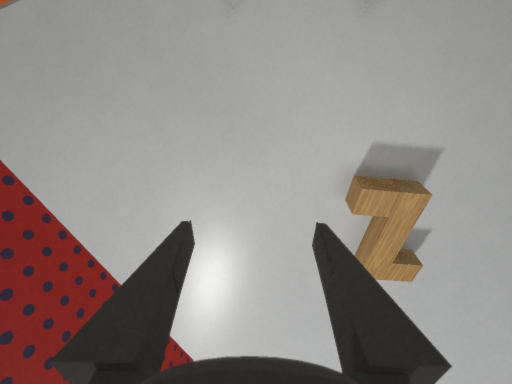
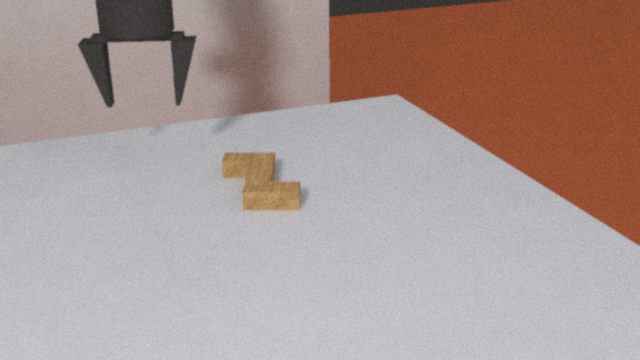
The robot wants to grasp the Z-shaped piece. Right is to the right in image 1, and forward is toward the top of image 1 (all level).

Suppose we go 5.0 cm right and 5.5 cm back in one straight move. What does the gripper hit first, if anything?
Nothing
